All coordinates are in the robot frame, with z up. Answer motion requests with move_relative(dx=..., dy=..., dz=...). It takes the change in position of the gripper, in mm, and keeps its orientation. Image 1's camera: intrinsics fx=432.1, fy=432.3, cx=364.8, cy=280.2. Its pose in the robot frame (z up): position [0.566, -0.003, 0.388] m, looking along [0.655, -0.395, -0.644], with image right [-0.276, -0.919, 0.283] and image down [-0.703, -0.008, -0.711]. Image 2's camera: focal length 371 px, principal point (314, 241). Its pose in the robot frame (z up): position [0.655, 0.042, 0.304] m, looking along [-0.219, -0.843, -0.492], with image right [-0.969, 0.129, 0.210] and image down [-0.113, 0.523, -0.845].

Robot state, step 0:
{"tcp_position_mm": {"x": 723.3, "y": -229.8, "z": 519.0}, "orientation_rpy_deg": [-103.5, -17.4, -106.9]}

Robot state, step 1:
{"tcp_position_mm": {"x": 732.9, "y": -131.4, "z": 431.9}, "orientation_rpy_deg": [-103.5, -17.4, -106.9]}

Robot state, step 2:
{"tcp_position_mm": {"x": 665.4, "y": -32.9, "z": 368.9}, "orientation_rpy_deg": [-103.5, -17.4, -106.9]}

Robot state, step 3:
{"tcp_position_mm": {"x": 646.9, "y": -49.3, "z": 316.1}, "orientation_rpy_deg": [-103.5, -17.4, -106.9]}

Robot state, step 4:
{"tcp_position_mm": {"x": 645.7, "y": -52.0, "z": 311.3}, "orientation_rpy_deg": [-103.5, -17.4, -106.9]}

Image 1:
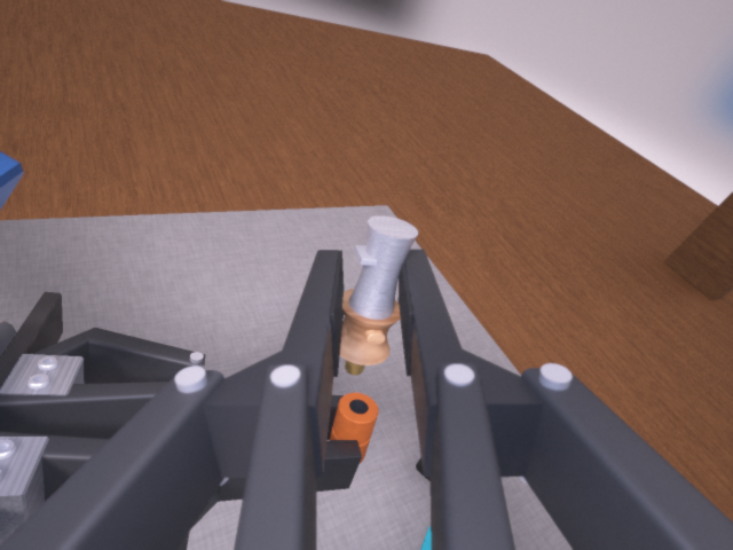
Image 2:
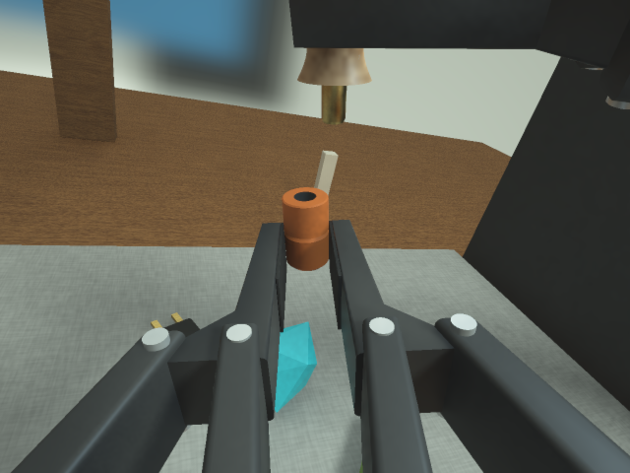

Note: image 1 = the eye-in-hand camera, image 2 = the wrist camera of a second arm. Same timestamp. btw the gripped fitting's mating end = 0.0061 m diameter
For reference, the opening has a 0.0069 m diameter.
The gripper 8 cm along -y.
move_relative(dx=0.0, dy=-80.0, dz=0.0)

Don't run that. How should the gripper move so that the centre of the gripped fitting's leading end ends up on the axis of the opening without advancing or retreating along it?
move_relative(dx=6.8, dy=-9.4, dz=-1.7)
